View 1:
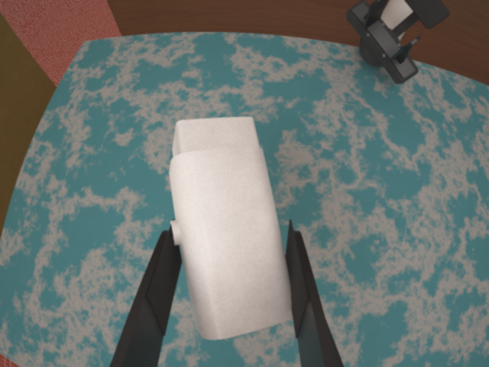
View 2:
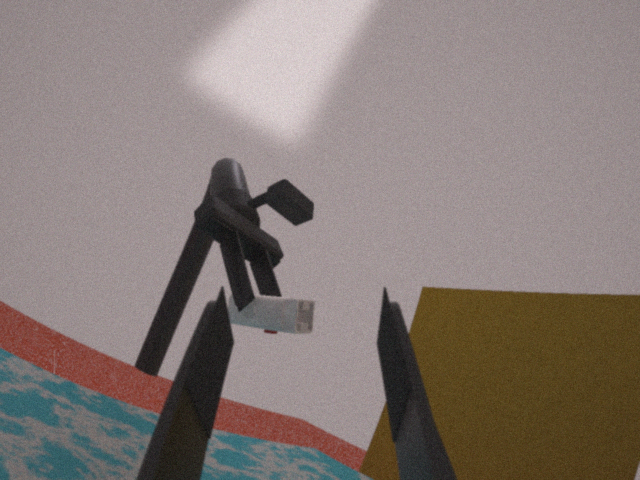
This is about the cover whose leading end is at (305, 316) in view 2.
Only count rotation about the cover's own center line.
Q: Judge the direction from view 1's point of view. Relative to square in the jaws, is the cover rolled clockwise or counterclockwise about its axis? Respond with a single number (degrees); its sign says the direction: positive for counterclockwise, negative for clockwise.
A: -17
